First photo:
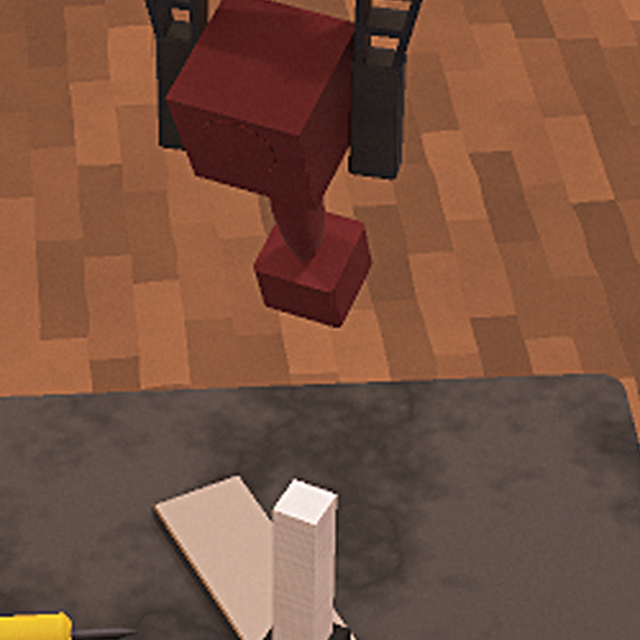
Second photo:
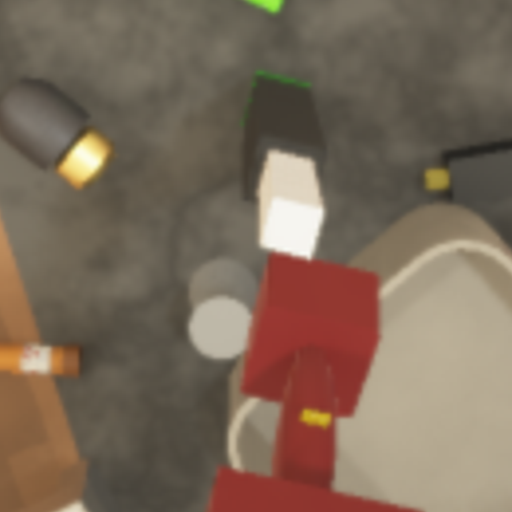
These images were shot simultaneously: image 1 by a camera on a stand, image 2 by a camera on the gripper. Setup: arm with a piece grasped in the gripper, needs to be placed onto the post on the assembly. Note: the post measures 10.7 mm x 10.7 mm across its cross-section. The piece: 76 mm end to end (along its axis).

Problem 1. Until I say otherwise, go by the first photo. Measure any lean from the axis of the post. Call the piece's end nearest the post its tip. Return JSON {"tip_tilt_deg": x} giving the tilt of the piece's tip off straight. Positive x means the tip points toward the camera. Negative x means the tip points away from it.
{"tip_tilt_deg": -18}
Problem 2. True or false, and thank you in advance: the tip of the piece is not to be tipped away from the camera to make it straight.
True
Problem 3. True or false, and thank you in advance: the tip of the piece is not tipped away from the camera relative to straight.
False
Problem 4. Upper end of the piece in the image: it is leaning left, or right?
left
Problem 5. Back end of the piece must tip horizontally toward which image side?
Right
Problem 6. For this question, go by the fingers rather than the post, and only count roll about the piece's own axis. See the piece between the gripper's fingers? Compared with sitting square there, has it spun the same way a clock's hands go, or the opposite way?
It has spun the same way as a clock's hands, by 12°.
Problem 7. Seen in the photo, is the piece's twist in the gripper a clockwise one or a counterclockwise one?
It's a clockwise twist.
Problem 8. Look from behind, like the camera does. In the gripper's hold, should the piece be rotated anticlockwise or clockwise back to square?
It should be rotated anticlockwise by 12 degrees.
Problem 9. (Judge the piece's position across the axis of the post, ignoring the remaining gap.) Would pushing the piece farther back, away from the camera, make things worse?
Yes
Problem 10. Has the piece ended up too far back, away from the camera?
Yes
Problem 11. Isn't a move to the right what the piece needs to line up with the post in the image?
No
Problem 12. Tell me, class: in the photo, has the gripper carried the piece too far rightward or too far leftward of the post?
It has carried it too far rightward.
